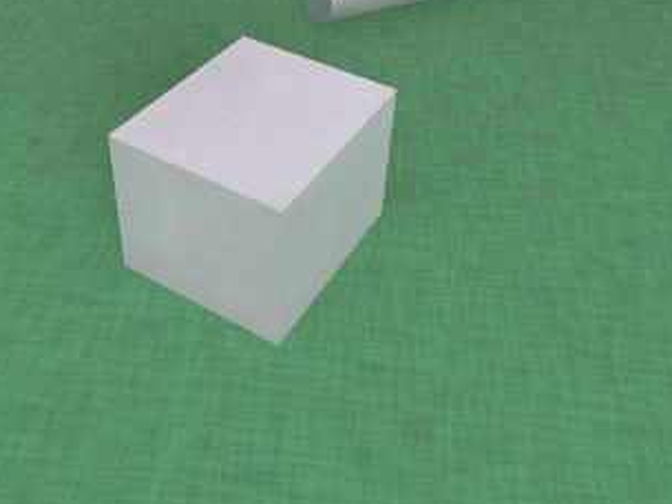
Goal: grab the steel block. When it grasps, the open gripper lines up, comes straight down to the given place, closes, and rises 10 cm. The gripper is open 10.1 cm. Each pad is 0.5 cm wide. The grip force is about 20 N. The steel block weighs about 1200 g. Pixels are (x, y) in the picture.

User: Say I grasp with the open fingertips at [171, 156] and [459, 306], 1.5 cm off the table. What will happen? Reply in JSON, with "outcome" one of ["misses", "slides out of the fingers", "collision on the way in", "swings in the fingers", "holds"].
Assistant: {"outcome": "holds"}
